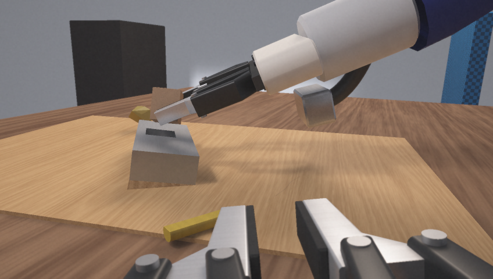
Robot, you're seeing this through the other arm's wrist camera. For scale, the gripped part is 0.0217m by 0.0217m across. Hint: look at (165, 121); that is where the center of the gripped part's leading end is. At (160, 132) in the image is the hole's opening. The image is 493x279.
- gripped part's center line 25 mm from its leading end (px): (168, 91)
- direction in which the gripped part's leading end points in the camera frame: [-0.08, 0.99, -0.07]
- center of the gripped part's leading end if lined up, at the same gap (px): (162, 120)
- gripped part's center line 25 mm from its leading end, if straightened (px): (169, 91)
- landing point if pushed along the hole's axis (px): (164, 134)
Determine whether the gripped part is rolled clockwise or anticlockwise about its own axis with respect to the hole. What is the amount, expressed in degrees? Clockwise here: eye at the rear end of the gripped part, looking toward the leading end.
clockwise, 12°
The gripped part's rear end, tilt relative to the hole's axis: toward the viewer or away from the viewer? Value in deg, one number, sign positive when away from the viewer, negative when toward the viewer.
17
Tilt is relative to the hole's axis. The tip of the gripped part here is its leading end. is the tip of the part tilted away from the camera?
no
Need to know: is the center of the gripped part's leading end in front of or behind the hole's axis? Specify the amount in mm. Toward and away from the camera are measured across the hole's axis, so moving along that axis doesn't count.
Can't tell exactly from this view: somewhere between 7.0 mm in front and 9.0 mm behind. A closer look or another angle would help.
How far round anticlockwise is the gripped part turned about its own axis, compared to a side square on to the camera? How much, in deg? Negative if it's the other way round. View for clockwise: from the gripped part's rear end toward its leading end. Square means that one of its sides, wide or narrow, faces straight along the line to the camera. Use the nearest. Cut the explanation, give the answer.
-9
